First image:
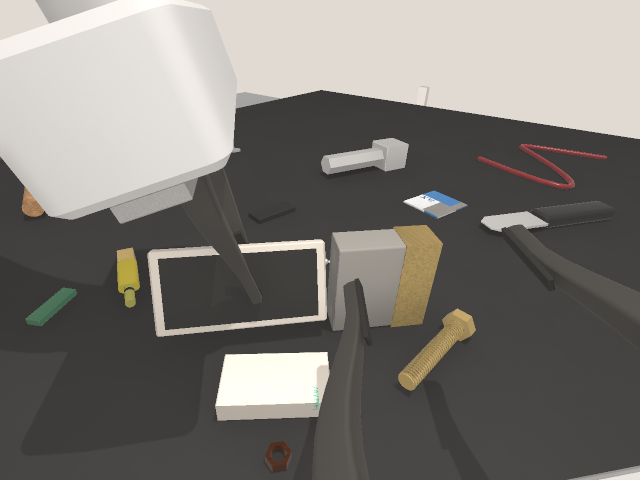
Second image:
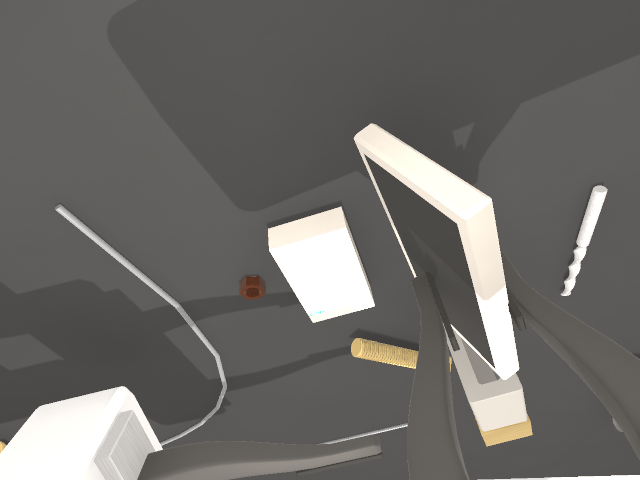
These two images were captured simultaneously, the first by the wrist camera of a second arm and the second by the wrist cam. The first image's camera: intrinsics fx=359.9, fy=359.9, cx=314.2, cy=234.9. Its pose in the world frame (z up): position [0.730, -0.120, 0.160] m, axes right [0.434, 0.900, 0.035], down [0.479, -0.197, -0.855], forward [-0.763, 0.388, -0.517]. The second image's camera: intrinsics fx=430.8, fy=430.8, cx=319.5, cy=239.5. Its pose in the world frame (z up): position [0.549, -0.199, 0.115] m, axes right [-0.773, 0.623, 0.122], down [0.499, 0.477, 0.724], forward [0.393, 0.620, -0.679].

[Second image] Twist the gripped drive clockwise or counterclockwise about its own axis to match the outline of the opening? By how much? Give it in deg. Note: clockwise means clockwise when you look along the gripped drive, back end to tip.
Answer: Clockwise, 22 deg
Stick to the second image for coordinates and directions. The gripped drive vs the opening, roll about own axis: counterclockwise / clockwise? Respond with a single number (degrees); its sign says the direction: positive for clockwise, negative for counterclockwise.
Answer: -22
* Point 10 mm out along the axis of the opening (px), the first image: [315, 284]
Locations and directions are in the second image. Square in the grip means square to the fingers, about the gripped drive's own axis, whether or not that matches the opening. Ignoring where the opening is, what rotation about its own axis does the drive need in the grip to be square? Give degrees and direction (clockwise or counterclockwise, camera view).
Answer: 22° clockwise
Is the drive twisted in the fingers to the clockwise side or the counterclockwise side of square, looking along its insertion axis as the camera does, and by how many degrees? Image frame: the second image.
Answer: the counterclockwise side, 22 degrees
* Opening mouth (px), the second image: [467, 327]
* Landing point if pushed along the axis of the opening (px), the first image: [333, 279]
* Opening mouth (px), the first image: [332, 283]
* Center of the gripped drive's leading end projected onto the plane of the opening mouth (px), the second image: [469, 336]
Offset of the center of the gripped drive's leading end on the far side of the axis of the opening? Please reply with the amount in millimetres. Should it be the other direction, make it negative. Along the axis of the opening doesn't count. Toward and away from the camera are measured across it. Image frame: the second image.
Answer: -3.8
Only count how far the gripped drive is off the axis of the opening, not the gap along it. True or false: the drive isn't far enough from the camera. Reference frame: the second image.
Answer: True
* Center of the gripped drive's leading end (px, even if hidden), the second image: [467, 331]
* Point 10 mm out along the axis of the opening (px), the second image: [464, 316]
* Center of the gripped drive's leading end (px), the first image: [325, 279]
